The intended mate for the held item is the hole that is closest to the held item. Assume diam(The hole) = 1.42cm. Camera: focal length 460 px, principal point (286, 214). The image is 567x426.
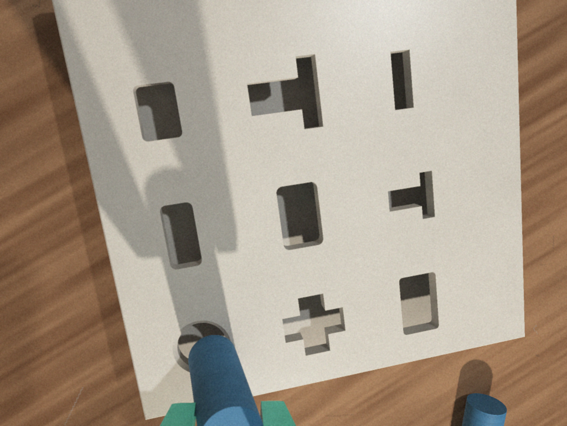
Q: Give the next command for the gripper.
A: Swing the held item's rear end 6 degrees left, pivoting on its tip. Move the held item 3 mm left and 3 mm toward the camera. Then slide it straight in.

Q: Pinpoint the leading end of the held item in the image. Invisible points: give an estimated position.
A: (212, 357)

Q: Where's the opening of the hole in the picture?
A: (202, 347)

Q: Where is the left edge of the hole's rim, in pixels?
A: (176, 348)

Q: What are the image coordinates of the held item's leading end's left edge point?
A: (188, 360)

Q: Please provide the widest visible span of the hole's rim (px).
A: 50

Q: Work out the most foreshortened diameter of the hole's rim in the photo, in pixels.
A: 45

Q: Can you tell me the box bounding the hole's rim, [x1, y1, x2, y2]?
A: [176, 324, 226, 370]

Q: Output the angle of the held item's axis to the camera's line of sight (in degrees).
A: 27

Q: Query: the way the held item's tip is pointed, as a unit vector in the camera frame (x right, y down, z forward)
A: [-0.27, -0.16, 0.95]

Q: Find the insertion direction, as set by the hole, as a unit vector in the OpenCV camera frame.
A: [-0.17, -0.19, 0.97]

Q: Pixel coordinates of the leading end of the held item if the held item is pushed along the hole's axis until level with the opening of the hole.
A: (212, 356)
